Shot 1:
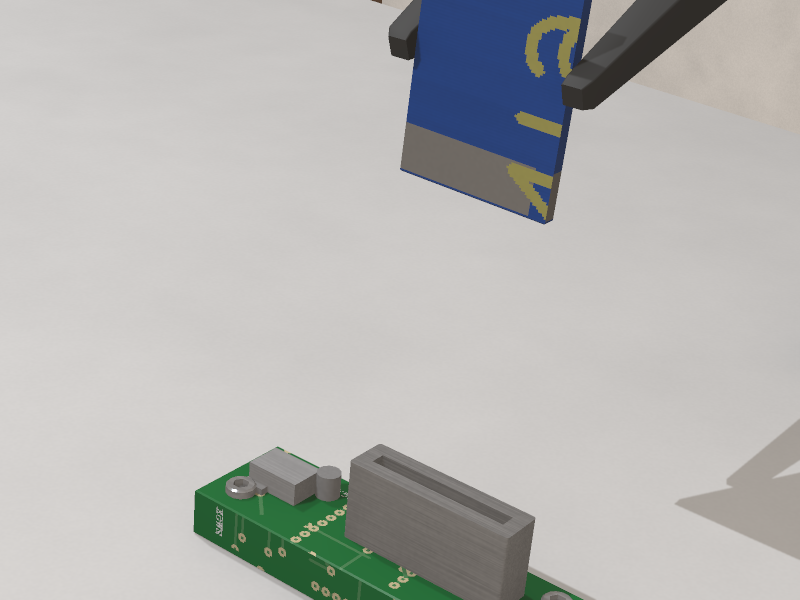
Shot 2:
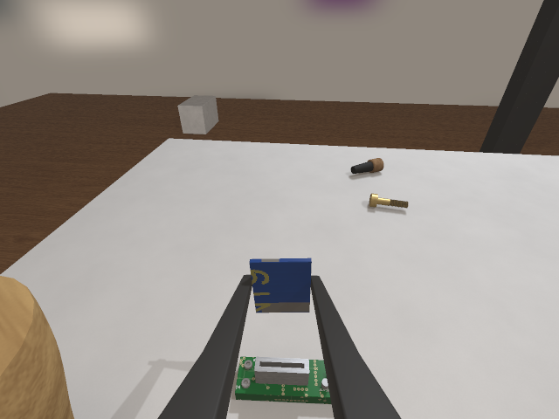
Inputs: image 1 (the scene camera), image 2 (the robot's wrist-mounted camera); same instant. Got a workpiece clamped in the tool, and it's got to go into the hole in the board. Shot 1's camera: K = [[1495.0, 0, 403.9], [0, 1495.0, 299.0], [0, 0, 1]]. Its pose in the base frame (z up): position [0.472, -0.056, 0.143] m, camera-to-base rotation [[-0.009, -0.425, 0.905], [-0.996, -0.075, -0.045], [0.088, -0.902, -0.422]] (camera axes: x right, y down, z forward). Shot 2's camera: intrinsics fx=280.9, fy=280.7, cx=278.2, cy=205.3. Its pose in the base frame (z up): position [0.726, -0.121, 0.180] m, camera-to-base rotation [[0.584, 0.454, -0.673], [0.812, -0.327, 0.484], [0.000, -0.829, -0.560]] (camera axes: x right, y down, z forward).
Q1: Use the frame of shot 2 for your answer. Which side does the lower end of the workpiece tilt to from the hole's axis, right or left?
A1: right
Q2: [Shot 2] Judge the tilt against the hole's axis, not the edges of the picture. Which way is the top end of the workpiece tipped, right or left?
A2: It's tipped left.
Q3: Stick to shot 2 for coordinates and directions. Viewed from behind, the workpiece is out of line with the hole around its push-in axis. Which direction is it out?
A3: Counterclockwise
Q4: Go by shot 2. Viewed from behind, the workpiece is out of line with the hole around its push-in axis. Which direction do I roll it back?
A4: Clockwise
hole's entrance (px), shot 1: (441,488)
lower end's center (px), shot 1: (474,195)
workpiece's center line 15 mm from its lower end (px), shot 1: (490,91)
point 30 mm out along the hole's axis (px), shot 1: (461,309)
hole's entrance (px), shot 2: (282,364)
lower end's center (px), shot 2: (282,310)
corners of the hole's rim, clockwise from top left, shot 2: (259,361), (304,363), (304,368), (259,366)
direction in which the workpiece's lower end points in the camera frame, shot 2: [0.04, 0.82, 0.56]
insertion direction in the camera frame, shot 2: [0.00, 0.83, 0.56]
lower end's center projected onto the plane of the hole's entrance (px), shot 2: (282,364)
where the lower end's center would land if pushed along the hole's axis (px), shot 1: (440,489)
